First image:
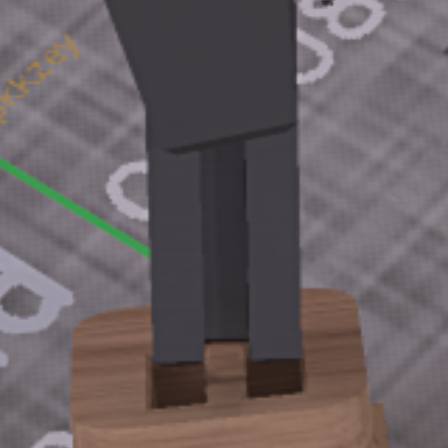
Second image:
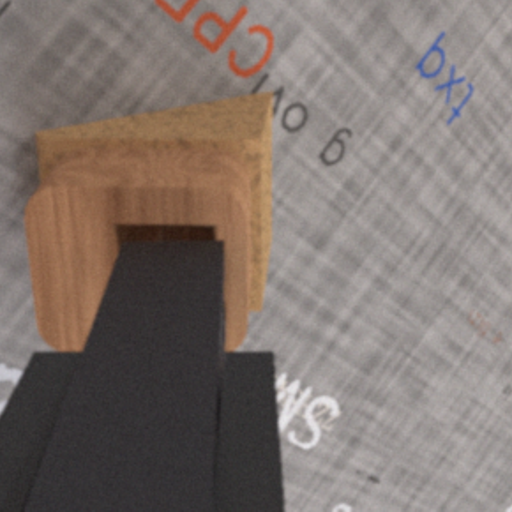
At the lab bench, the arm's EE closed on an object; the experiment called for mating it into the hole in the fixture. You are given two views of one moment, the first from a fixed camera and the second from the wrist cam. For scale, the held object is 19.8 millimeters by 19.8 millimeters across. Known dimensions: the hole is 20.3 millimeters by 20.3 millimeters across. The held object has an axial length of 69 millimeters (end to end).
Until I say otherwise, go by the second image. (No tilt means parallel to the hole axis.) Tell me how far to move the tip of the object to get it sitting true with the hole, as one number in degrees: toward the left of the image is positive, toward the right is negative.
-2°
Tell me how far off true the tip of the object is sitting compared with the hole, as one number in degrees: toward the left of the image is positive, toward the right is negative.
2°
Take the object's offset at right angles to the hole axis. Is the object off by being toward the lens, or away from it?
Toward the lens, 1.4 mm.
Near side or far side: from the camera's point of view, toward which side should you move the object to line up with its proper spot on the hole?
Far side
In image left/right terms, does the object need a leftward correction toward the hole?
Yes
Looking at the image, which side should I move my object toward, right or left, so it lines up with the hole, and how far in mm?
Left, 2.5 mm
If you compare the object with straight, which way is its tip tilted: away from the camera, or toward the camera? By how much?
Away from the camera, 5 degrees
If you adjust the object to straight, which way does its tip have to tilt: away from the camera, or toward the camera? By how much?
Toward the camera, 5 degrees
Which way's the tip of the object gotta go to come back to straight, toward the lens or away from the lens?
Toward
